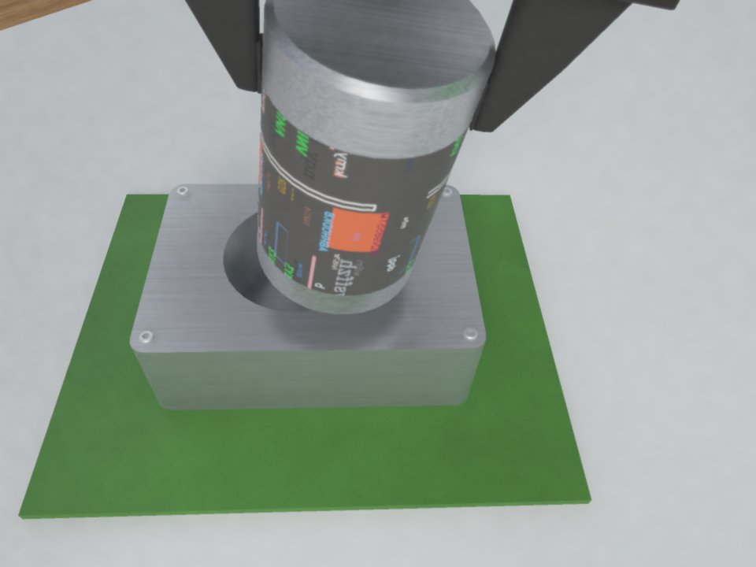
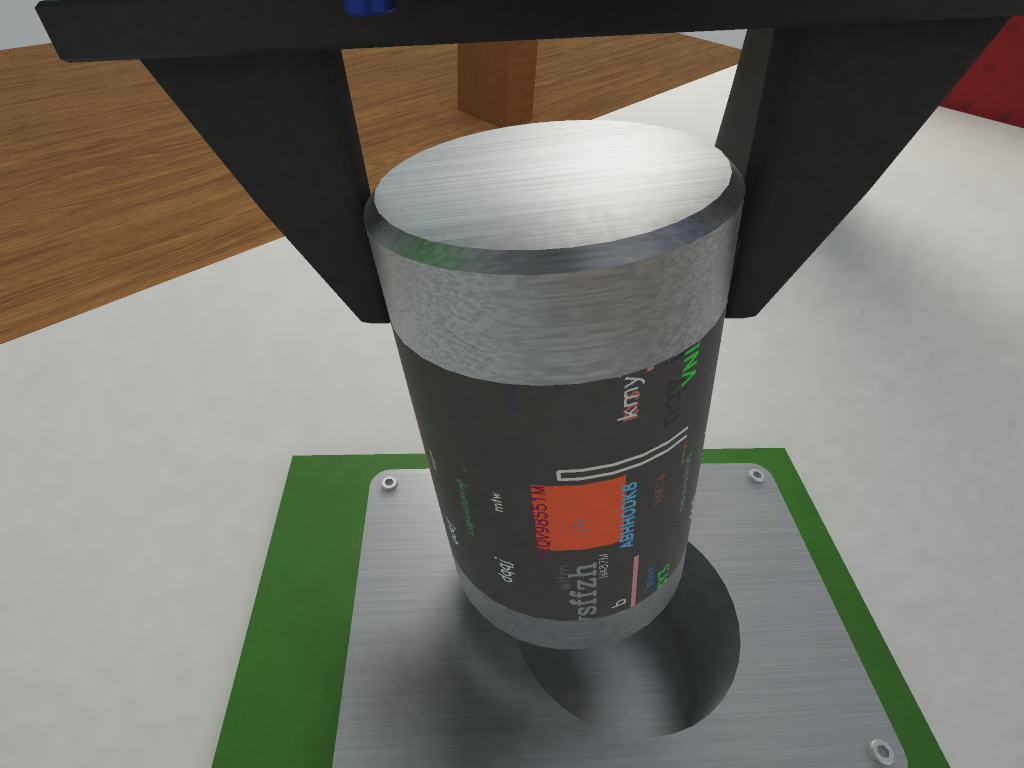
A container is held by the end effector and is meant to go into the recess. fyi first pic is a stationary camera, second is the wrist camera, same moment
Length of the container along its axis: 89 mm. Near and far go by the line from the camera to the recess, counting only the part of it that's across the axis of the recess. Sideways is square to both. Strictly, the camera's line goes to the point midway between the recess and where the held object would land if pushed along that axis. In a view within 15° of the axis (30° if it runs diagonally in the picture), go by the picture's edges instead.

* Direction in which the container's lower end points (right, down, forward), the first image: [-0.18, 0.55, 0.81]
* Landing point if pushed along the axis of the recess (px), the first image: (336, 274)
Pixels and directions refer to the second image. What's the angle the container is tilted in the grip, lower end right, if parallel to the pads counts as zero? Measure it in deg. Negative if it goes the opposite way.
2
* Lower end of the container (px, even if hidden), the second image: (567, 542)
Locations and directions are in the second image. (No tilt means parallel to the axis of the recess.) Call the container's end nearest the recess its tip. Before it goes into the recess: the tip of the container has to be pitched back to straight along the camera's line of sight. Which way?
Away from the lens
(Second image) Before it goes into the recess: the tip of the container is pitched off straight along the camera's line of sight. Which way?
Toward the lens
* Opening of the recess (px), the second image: (624, 608)
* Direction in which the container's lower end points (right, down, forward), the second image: [0.09, 0.77, 0.63]
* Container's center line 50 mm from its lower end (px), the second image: (558, 380)
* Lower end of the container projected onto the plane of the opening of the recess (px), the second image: (561, 569)
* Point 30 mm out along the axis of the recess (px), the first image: (292, 192)
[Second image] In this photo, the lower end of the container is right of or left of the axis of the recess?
Left
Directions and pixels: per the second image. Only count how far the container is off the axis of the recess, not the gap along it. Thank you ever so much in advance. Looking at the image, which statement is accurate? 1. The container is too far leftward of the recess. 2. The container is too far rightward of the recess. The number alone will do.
1
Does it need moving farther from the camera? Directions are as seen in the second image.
No.
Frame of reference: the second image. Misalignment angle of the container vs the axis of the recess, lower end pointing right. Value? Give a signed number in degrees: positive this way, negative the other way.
10
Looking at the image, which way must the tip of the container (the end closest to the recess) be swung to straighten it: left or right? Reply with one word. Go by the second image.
left
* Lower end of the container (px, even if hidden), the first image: (335, 250)
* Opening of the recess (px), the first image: (298, 252)
